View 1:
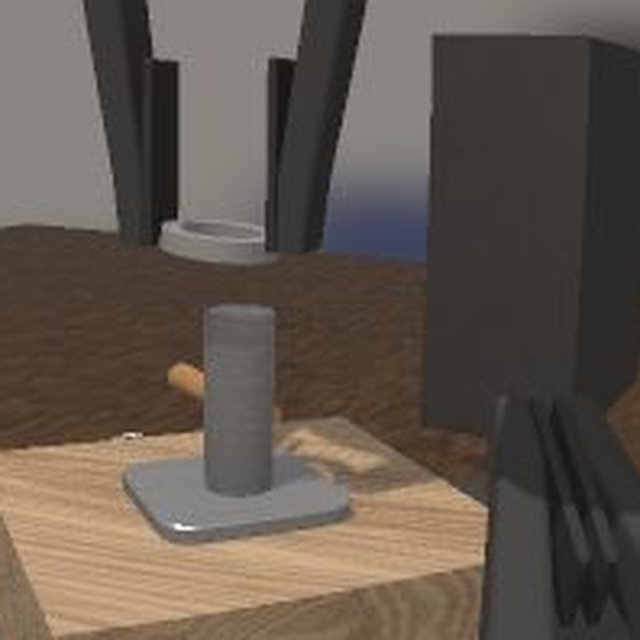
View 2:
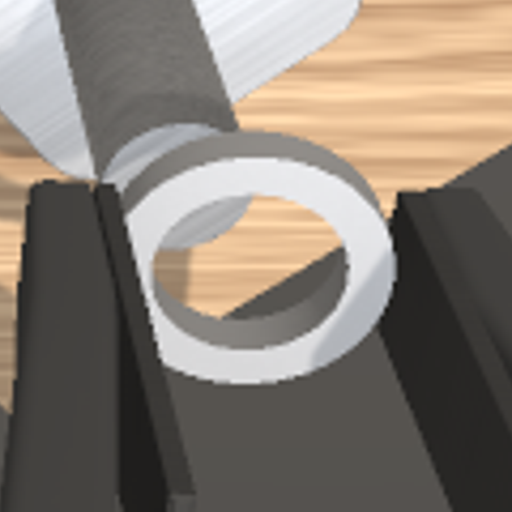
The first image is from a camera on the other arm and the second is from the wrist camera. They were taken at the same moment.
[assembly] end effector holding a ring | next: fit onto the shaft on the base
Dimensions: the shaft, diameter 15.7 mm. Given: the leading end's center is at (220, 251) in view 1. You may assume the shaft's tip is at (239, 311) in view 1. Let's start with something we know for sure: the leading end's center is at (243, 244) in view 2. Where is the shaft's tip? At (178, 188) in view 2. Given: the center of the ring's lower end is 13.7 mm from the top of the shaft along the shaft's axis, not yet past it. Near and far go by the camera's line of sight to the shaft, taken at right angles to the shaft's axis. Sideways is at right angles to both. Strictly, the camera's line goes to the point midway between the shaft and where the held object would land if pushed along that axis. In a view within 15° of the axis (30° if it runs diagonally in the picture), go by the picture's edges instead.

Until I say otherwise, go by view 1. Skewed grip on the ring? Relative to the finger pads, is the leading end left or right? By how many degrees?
Hard to tell from this view: probably between 24° left and 14° right. A closer look or another angle would help.

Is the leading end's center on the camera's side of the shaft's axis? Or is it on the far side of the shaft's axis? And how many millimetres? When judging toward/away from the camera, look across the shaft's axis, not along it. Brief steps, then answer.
View 1: leading end at (220, 251), shaft at (239, 311)
View 2: leading end at (243, 244), shaft at (178, 188)
Let g be the gap along the axis, d the offset away from view 1's camera, and s the offset to the right in view 1
s ≈ -4.3 mm
In view 1 it looks 13.0 mm out along the axis: 0.98 g + 0.2 d = 13.0
In view 2 it looks 6.7 mm out along the axis: 0.6 g + 0.8 d + 0.01 s = 6.7
Solving: g = 13.6 mm, d = -1.8 mm
=> 1.8 mm to the camera's side

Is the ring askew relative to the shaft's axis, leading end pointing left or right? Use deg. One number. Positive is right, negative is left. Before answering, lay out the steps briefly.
Leading end at (220, 251)
10 mm back along its center line: (224, 206)
If it were straight, that would be at (220, 205)
The difference has a component of 4.1 px right
At about 4.65 px/mm, that's 4.1 / 4.65 = 0.9 mm
Its back end leans asin(0.9 / 10) = 5° that way, so its leading end points left
=> -5

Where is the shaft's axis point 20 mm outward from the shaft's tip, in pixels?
(240, 221)

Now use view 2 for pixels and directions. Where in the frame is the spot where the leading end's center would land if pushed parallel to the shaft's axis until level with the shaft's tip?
(215, 161)

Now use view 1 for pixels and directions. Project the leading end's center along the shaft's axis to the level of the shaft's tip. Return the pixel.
(219, 313)

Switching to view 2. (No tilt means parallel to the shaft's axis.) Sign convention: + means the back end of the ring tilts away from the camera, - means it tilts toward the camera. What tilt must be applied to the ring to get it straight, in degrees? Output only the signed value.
+3
